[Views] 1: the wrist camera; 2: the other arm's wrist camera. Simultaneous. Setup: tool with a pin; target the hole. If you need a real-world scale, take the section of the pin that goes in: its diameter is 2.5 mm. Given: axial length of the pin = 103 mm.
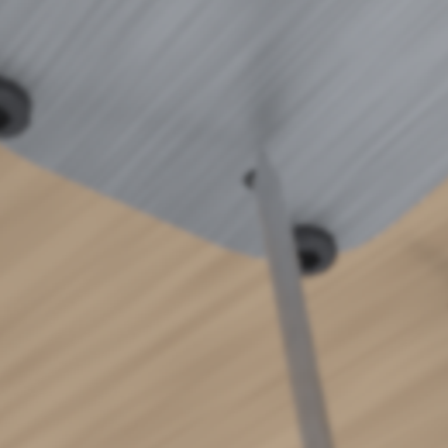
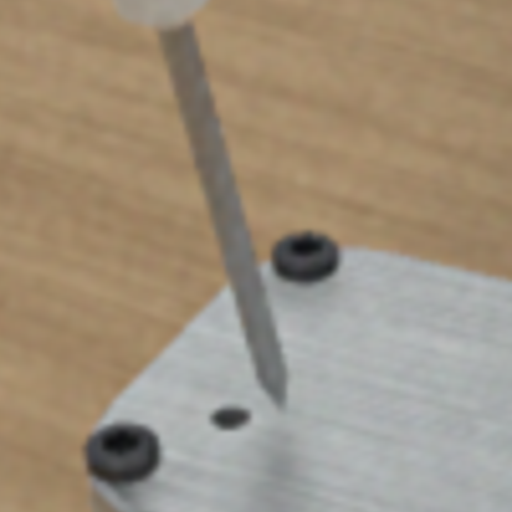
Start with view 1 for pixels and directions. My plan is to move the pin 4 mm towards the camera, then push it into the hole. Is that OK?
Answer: Not yet. That move goes the wrong way. Swing the pin's back end 9° left and 9° towards the camera, pivoting on its tip. Move the pin 4 mm away from the camera. Then push it straight in.

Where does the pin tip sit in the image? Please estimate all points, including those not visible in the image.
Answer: (260, 148)

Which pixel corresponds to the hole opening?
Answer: (261, 180)

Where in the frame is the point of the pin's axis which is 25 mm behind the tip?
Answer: (310, 404)

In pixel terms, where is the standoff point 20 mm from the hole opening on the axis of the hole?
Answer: (261, 360)

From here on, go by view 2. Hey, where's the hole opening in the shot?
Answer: (230, 417)

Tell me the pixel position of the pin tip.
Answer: (282, 409)

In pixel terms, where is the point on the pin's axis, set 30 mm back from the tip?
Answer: (200, 118)

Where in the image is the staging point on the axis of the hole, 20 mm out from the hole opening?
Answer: (211, 202)

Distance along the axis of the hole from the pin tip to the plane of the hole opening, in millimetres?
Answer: 0 mm

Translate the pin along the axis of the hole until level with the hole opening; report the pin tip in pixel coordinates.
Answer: (282, 411)

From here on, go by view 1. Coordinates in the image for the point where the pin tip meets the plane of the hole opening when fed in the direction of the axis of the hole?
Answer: (260, 147)
